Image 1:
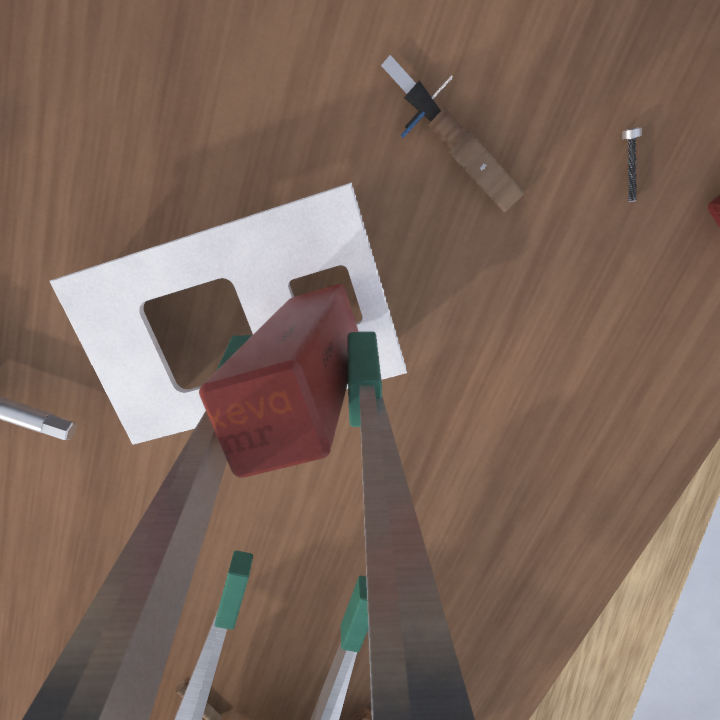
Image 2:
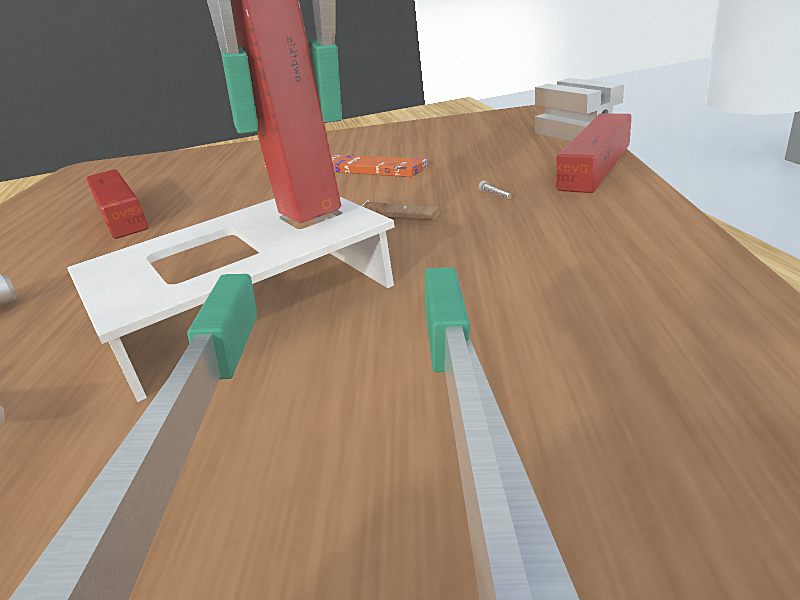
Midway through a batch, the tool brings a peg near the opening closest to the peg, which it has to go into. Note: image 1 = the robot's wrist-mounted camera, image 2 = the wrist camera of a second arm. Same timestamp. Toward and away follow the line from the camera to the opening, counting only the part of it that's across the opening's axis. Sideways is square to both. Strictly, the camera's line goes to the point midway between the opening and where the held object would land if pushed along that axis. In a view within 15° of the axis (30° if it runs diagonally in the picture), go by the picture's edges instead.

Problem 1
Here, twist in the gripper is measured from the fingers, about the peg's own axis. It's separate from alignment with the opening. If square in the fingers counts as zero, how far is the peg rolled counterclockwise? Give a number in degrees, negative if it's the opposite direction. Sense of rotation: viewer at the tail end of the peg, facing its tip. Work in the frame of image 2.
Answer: +16

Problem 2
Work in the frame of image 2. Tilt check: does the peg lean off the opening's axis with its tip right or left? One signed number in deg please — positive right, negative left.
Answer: +1

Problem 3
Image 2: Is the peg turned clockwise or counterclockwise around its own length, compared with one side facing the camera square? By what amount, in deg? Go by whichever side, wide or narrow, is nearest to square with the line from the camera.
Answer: counterclockwise, 23 degrees

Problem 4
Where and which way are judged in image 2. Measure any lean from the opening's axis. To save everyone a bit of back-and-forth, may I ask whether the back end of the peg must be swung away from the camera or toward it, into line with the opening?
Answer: Toward

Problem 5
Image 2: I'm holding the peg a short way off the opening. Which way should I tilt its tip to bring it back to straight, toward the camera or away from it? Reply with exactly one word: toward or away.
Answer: away

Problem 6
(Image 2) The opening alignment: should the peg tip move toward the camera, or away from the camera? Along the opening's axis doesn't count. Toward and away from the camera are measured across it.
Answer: away

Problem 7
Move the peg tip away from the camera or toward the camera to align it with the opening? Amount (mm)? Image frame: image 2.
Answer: away, 4.8 mm

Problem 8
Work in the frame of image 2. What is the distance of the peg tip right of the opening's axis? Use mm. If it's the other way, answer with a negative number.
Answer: +0.3
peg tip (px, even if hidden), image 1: (324, 319)
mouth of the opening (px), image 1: (325, 302)
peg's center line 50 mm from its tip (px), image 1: (295, 369)
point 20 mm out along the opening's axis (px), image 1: (317, 318)
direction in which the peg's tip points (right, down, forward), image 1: [0.07, -0.31, 0.95]
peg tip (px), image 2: (310, 211)
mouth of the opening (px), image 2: (310, 215)
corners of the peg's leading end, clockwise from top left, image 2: (281, 214), (319, 201), (339, 209), (300, 223)
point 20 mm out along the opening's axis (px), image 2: (299, 166)
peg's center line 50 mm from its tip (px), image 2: (278, 75)
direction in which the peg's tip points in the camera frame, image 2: [0.15, 0.87, 0.47]
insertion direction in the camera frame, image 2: [0.13, 0.86, 0.50]
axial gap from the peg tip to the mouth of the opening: 3.1 mm
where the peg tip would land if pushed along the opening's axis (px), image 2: (312, 219)
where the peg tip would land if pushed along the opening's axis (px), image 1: (325, 316)
